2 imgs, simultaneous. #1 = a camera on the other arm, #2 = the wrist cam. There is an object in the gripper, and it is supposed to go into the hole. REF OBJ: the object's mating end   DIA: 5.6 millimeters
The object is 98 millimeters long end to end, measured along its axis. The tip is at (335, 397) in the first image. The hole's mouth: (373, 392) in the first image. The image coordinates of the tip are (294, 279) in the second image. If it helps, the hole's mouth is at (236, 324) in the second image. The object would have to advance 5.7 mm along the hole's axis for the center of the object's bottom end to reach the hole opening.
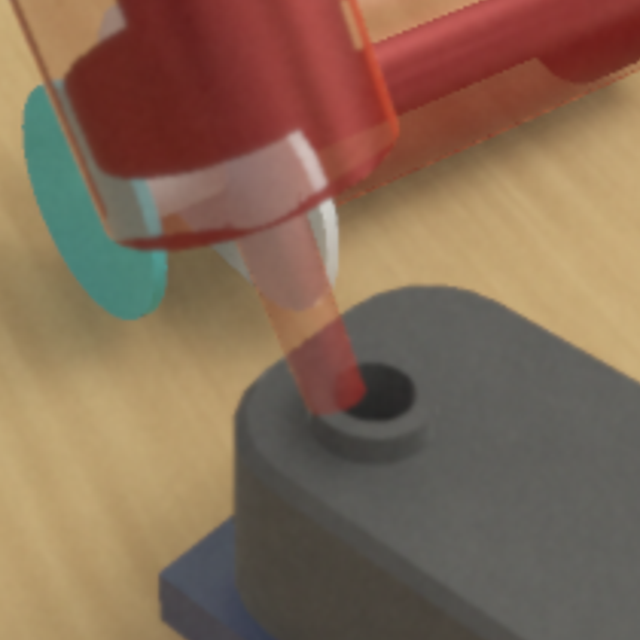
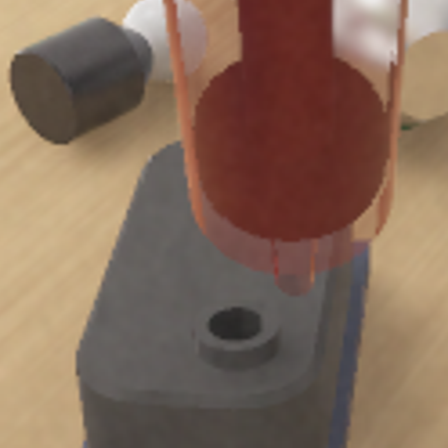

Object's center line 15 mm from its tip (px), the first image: (270, 226)
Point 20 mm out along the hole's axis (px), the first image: (386, 195)
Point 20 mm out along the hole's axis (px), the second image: (228, 180)
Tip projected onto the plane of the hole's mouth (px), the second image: (295, 318)
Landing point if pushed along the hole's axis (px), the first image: (333, 449)
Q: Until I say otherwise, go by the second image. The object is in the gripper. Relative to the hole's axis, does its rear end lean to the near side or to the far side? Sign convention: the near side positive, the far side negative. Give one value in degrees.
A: 25
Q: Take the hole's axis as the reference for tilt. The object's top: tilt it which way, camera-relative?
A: Away from the camera.
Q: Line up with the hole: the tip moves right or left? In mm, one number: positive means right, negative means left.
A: -7
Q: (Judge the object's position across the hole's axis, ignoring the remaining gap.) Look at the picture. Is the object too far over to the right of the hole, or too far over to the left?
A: right
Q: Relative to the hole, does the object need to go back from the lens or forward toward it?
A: Forward toward the lens, 1 mm.
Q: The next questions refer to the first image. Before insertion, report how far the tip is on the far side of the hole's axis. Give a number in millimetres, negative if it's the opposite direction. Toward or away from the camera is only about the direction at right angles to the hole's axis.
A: -7
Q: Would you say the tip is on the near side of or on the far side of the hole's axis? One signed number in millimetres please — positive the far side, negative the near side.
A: -7
